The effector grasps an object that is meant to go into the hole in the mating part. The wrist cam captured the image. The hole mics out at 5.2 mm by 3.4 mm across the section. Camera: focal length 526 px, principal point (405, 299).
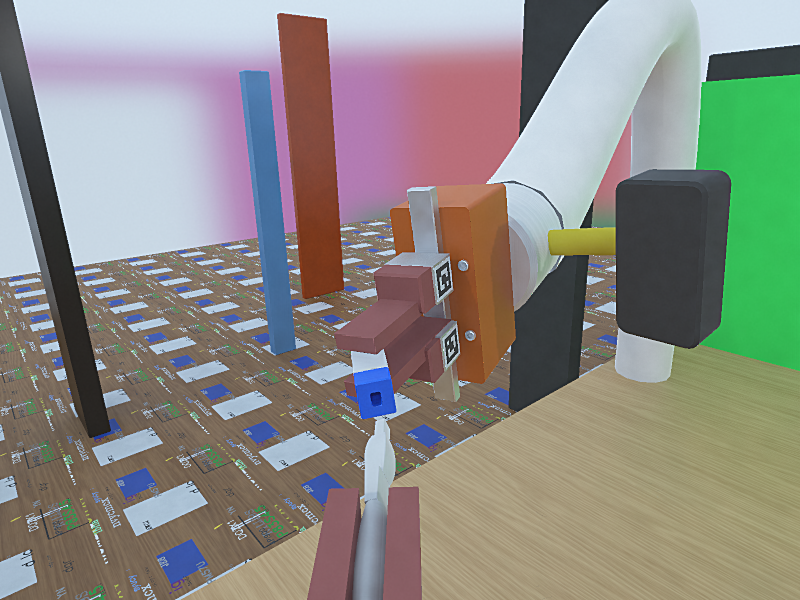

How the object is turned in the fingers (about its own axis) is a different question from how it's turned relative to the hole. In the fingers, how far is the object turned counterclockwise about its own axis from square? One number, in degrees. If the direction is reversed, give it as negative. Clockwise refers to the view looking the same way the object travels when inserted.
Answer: 19
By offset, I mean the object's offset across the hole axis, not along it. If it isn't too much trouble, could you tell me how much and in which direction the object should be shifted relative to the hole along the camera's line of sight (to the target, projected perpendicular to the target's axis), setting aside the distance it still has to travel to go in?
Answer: 6 mm away from the camera
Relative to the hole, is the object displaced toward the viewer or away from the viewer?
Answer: Toward the viewer
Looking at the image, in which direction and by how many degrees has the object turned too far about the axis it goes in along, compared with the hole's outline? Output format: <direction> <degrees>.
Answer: counterclockwise 14
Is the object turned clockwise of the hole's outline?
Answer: No.
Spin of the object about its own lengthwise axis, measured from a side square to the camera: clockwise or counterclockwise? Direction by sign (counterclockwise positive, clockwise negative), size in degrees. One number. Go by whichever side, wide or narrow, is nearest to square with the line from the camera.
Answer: 26
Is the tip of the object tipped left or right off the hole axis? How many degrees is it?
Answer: Right, 9 degrees
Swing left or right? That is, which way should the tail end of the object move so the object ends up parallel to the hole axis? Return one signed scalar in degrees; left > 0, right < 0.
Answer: -9
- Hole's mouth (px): (376, 399)
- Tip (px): (382, 426)
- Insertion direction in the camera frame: [-0.15, -0.35, 0.93]
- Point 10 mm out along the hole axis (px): (379, 416)
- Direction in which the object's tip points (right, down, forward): [0.01, -0.37, 0.93]
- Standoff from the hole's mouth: 24 mm
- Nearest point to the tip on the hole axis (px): (384, 444)
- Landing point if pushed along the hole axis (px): (374, 382)
